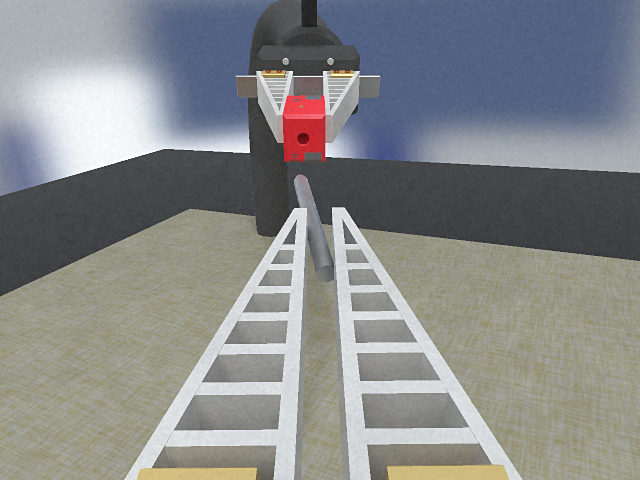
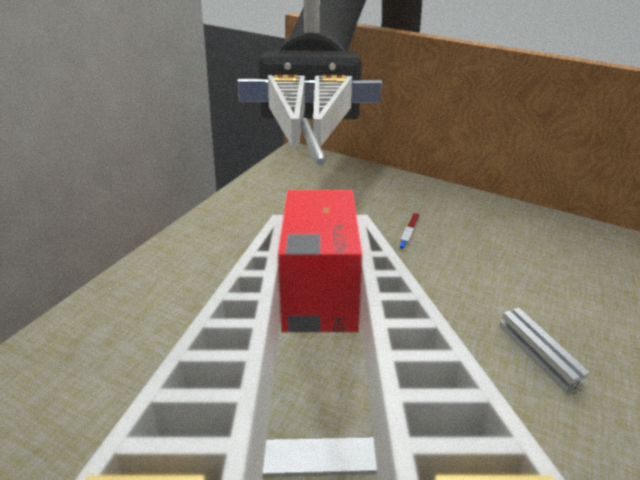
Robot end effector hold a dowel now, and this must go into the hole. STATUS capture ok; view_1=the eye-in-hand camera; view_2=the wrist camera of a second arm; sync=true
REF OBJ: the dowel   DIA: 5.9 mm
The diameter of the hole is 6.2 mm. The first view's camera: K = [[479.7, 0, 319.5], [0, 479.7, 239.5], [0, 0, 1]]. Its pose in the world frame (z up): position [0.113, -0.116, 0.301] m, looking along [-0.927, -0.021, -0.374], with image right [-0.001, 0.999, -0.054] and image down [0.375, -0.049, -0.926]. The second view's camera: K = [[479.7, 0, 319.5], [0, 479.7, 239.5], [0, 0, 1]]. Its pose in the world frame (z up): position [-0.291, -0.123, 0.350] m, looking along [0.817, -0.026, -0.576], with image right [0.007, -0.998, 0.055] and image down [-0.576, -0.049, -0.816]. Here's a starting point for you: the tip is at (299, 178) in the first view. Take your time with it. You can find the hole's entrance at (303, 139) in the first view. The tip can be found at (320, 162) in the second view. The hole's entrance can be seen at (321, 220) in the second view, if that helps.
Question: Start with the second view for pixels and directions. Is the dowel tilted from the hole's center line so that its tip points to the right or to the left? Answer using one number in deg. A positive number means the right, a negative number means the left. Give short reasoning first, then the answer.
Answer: Tip at (320, 162)
50 mm back along its center line: (308, 133)
If it were straight, that would be at (320, 132)
The difference has a component of 12.0 px to the left
At about 1.77 px/mm, that's 12.0 / 1.77 = 6.8 mm
Its back end leans asin(6.8 / 50) = 8° that way, so its tip points to the right
Answer: 8
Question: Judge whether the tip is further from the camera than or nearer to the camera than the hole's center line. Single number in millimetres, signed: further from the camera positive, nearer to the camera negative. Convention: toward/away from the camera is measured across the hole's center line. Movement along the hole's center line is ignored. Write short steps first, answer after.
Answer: The second view: tip at (320, 162), hole at (321, 220)
The first view: tip at (299, 178), hole at (303, 139)
Let g be the gap along the axis, d the offset away from the second view's camera, and s the offset to the right in the second view
s ≈ -0.1 mm
In the second view it looks 27.7 mm out along the axis: 0.44 g - 0.9 d = 27.7
In the first view it looks 16.4 mm out along the axis: 0.3 g + 0.95 d + 0.09 s = 16.4
Solving: g = 59.7 mm, d = -1.6 mm
Answer: -1.6
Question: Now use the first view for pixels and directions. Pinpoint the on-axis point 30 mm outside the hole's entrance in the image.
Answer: (301, 158)
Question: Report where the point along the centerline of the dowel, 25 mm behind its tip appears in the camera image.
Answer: (306, 203)
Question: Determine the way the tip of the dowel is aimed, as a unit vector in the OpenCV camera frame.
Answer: [-0.14, -0.48, 0.86]
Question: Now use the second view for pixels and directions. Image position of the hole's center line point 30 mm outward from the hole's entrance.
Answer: (321, 189)
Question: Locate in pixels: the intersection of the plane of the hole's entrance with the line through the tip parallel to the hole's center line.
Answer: (321, 216)
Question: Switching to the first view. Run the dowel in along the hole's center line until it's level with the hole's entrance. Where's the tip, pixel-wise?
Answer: (303, 136)
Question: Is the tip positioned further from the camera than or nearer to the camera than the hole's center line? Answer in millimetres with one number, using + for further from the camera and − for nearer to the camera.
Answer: -1.5
